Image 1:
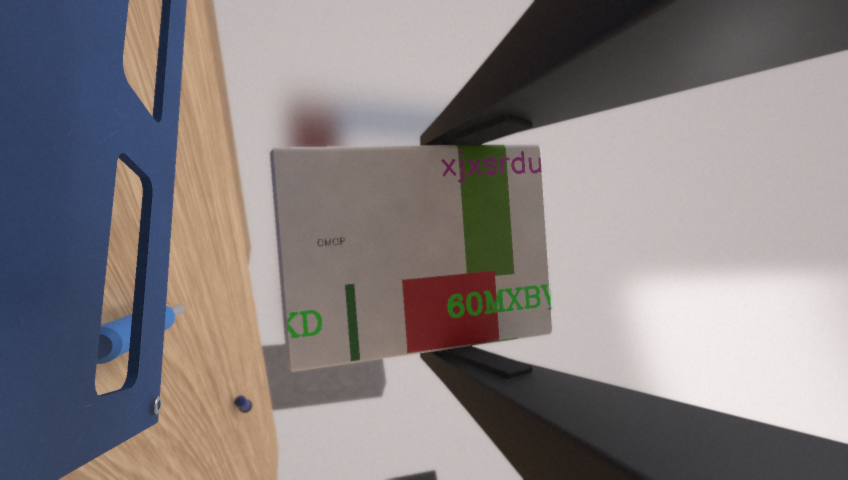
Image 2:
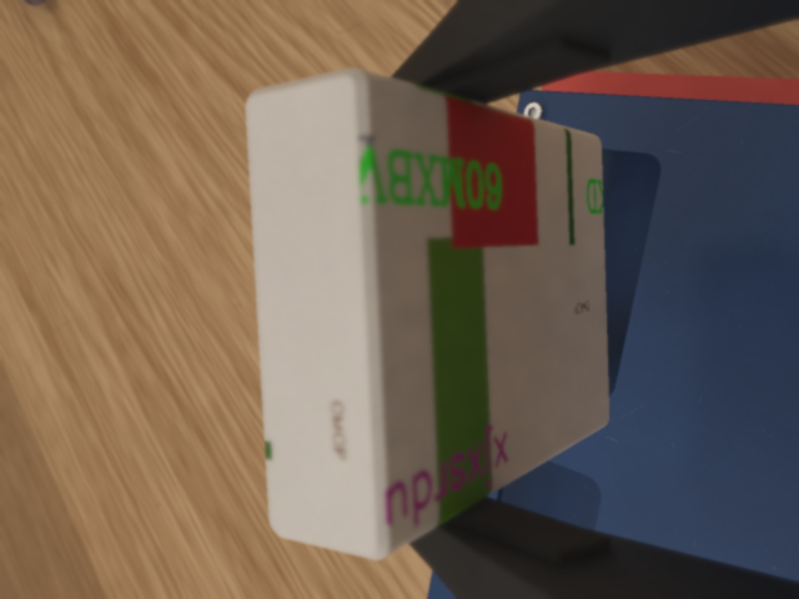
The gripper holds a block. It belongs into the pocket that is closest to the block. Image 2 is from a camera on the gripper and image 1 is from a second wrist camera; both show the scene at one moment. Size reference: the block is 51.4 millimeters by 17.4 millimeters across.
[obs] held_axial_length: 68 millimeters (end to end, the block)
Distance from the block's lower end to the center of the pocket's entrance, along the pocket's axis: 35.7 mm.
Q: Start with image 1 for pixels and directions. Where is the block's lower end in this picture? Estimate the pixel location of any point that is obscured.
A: (282, 259)
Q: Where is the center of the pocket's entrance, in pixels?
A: (128, 272)
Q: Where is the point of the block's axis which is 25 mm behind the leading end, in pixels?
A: (384, 251)
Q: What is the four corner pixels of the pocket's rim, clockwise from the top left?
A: (118, 147), (153, 181), (137, 386), (93, 399)
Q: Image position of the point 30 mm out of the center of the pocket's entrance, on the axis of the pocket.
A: (262, 269)
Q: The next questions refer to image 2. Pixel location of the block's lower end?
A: (560, 282)
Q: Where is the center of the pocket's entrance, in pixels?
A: (592, 272)
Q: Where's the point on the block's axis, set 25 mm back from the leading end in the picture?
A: (495, 292)
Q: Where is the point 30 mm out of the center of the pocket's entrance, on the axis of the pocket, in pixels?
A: (527, 269)
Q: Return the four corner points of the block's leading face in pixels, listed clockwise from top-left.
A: (516, 149), (597, 139), (606, 422), (526, 414)
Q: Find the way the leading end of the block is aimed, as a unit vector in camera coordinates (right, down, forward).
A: [0.57, -0.08, 0.82]
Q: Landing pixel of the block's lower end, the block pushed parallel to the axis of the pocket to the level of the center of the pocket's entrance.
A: (635, 284)
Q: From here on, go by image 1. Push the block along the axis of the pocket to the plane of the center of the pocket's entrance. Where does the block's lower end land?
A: (107, 262)
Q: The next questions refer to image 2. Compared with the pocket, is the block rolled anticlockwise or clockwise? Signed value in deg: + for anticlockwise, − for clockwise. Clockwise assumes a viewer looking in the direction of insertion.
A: 13
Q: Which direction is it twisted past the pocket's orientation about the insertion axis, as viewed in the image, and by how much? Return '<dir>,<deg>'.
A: counterclockwise,13
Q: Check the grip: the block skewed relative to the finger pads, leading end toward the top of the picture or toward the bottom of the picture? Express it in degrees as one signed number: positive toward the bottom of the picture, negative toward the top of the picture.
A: -4
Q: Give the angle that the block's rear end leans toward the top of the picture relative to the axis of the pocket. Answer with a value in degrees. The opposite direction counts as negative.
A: -4
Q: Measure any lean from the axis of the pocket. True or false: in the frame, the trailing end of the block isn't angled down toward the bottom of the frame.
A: False
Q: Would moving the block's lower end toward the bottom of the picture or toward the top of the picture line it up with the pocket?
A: up
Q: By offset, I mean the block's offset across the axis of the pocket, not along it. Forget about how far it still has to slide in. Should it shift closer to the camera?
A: No
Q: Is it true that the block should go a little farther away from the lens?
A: Yes
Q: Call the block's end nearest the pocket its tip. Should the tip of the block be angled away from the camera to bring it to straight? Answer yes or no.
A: no
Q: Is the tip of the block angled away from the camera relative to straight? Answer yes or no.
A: yes
